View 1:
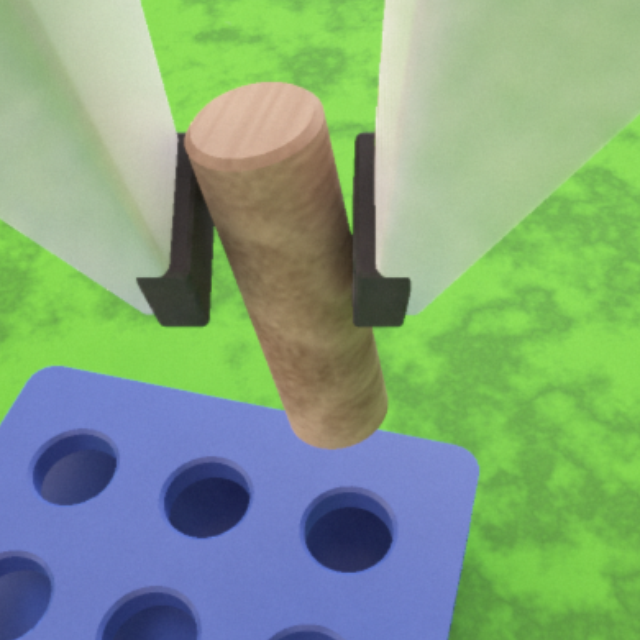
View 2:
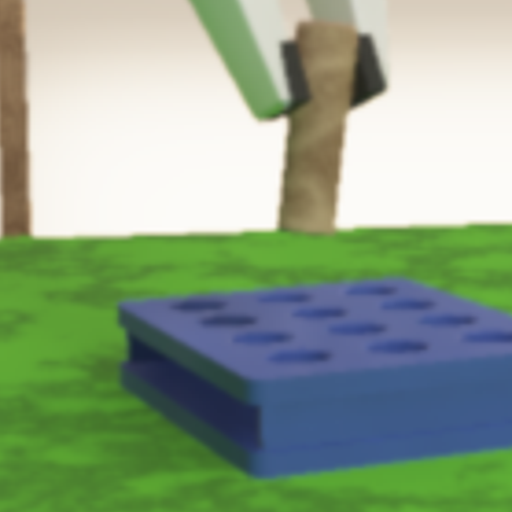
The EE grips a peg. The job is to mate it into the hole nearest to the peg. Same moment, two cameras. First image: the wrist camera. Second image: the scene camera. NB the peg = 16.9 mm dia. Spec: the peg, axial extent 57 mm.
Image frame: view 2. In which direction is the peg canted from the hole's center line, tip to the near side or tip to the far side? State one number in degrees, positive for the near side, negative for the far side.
4
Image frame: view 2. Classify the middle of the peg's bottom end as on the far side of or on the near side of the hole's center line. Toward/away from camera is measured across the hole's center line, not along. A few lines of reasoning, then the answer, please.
View 2: tip at (305, 233), hole at (298, 355)
View 1: tip at (338, 410), hole at (348, 529)
Let g be the gap along the axis, d the offset away from view 2's camera, and s the offset to the right in view 2
s ≈ 2.6 mm
In view 2 it looks 33.3 mm out along the axis: 0.98 g + 0.2 d = 33.3
In view 1 it looks 19.4 mm out along the axis: 0.47 g - 0.69 d + 0.55 s = 19.4
Solving: g = 34.5 mm, d = -2.5 mm
=> Near side
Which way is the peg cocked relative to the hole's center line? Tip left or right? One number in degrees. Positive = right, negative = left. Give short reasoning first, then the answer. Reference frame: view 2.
Tip at (305, 233)
50 mm back along its center line: (324, 50)
If it were straight, that would be at (301, 49)
The difference has a component of 23.0 px right
At about 3.7 px/mm, that's 23.0 / 3.7 = 6.2 mm
Its rear end leans asin(6.2 / 50) = 7° that way, so its tip points left
=> -7
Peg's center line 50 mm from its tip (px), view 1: (266, 169)
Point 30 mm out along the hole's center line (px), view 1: (343, 443)
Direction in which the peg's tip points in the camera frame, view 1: [0.19, 0.64, 0.75]
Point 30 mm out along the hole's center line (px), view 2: (296, 248)
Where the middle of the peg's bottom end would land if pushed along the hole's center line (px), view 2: (307, 357)
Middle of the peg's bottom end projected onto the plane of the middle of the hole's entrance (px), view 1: (345, 513)
